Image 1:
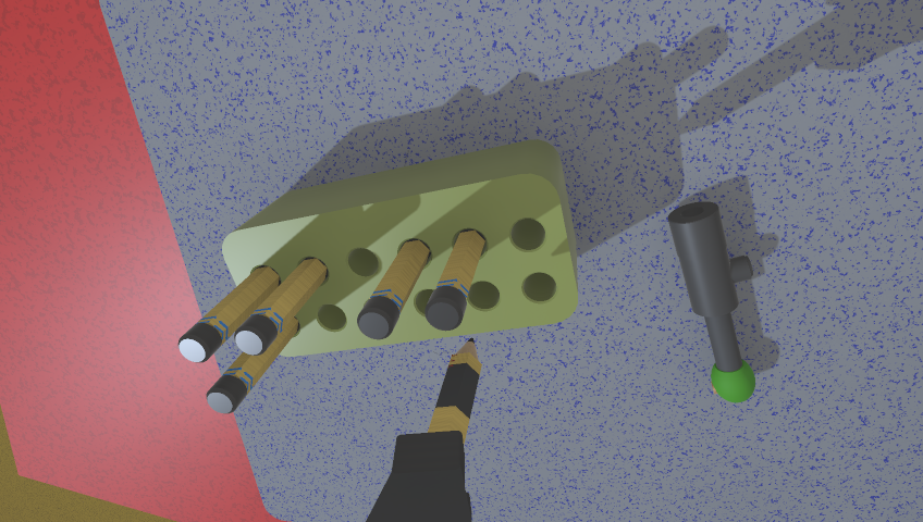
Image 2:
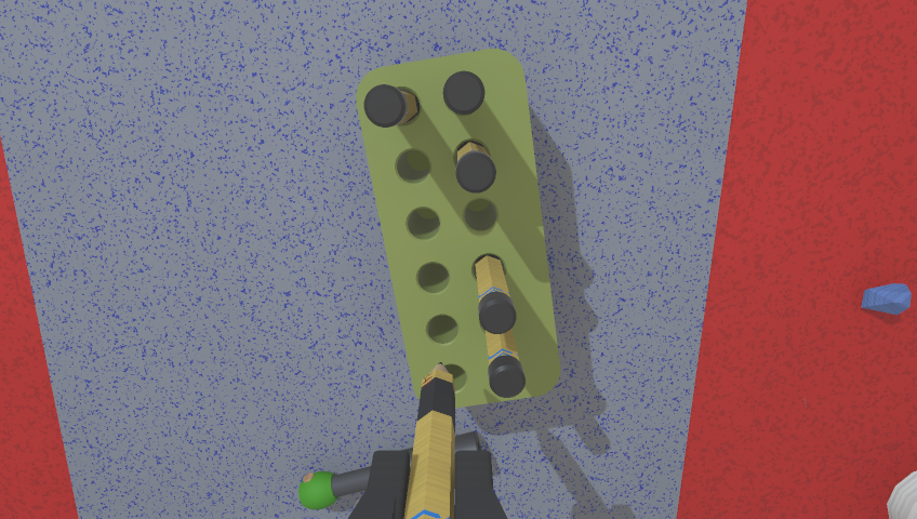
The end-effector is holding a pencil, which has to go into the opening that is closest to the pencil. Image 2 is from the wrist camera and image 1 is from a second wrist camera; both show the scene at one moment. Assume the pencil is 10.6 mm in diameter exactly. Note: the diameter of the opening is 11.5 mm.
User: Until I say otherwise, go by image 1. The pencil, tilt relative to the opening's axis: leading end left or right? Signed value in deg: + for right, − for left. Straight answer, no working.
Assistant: 0
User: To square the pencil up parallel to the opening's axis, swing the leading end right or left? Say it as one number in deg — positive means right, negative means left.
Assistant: 0
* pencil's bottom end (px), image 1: (471, 339)
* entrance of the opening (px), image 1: (483, 296)
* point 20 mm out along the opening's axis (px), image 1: (475, 325)
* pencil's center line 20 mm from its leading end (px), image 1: (461, 378)
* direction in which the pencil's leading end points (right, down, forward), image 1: [0.17, -0.43, 0.89]
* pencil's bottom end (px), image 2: (440, 363)
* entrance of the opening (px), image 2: (442, 330)
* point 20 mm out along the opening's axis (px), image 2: (441, 353)
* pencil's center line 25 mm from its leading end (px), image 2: (437, 403)
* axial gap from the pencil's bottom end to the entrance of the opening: 27.9 mm
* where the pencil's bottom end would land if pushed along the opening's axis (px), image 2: (442, 330)
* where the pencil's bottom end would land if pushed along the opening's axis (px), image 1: (483, 296)
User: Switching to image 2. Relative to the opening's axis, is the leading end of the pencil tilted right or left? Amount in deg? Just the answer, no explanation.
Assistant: 0 degrees
